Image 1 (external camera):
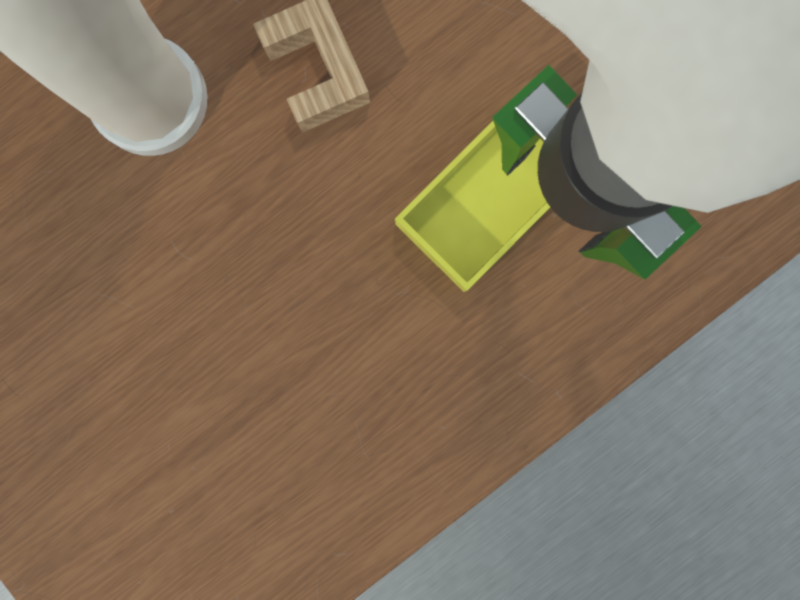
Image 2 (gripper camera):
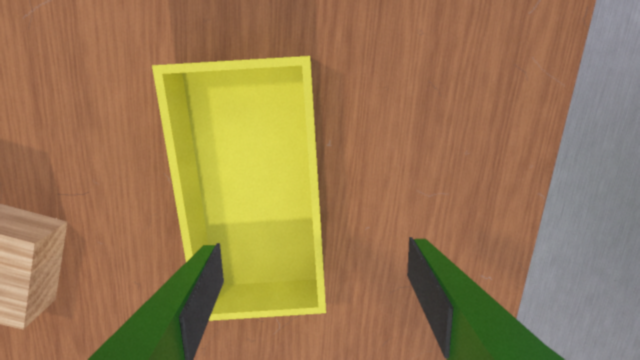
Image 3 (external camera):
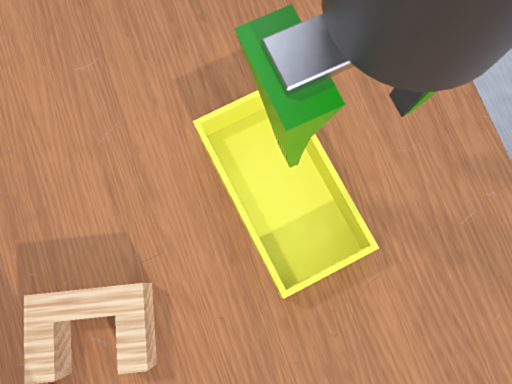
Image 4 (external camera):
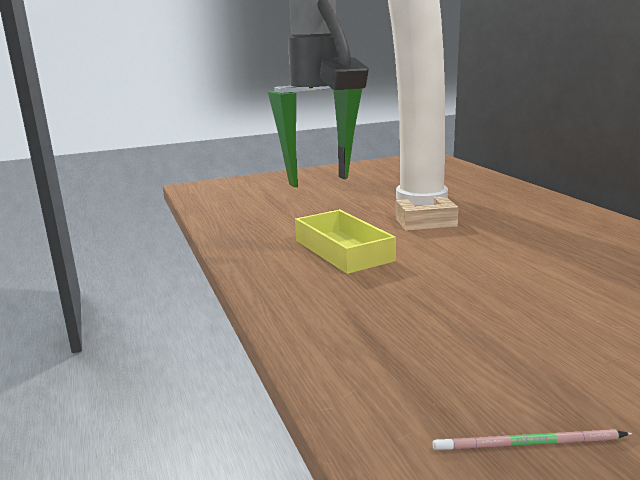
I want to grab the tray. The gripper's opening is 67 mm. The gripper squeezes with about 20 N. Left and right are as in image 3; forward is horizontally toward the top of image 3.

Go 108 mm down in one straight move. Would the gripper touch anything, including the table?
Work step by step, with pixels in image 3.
Path of the gripper's tip: (344, 129) to (318, 173)
Height above the table: 104 mm to -4 mm
After 102 mm, a finger hits the tray at (285, 197).
Answer: Yes.
